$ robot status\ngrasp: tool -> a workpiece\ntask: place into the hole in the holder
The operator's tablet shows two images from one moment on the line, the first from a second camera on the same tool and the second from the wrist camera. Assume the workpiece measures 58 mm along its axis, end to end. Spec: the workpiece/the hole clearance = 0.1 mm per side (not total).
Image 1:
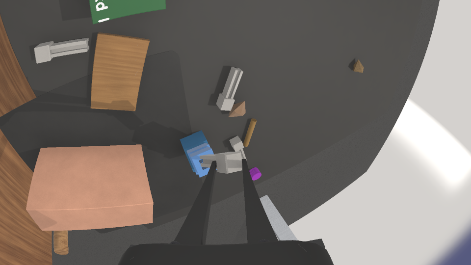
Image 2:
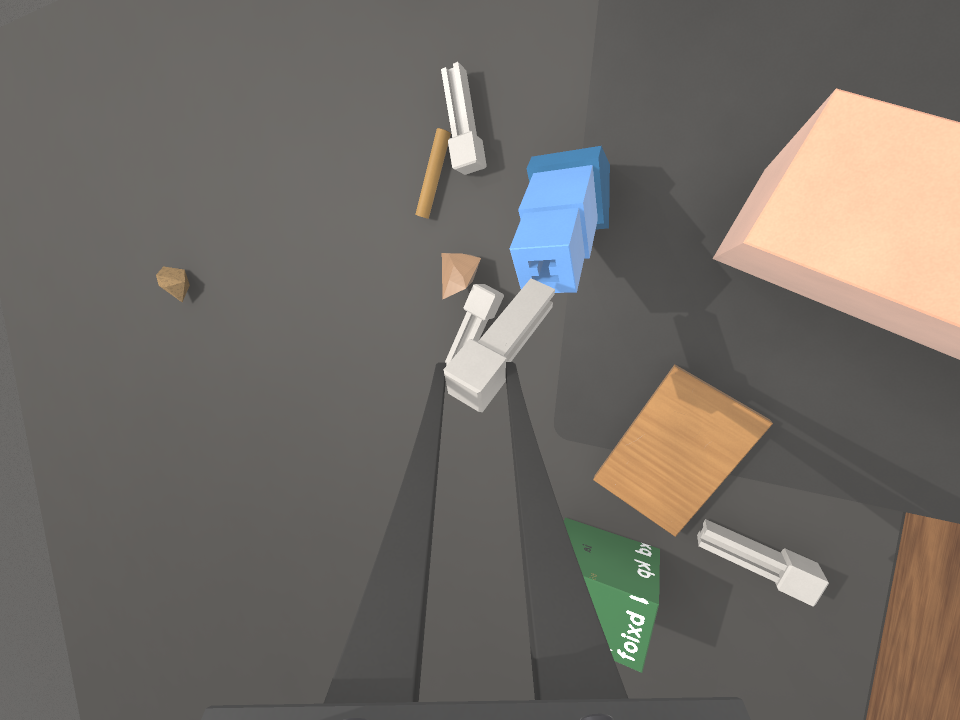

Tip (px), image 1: (205, 160)
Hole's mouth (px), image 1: (205, 163)
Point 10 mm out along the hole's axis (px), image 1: (206, 164)
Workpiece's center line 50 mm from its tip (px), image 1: (229, 162)
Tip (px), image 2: (541, 293)
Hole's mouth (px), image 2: (543, 271)
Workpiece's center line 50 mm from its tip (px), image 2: (474, 377)
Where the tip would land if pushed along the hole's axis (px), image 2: (545, 280)
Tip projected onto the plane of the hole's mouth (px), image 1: (204, 159)
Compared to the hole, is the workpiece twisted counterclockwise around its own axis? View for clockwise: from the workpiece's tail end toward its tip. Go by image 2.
No
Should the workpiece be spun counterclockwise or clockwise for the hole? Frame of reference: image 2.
Counterclockwise
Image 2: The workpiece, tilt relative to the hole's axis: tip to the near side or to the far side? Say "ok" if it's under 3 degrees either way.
Near side
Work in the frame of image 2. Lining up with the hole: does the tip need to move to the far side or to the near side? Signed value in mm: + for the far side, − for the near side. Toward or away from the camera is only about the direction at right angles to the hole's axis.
-4.5
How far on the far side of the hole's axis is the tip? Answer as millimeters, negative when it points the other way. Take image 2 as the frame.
4.5
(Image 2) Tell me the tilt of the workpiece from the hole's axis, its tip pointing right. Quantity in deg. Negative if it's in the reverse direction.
18
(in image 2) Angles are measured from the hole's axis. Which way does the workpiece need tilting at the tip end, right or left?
Left
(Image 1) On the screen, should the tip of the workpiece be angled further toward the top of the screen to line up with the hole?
Yes
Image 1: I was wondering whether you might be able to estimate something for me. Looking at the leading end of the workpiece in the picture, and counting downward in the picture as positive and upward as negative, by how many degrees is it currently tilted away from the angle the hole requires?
+6°
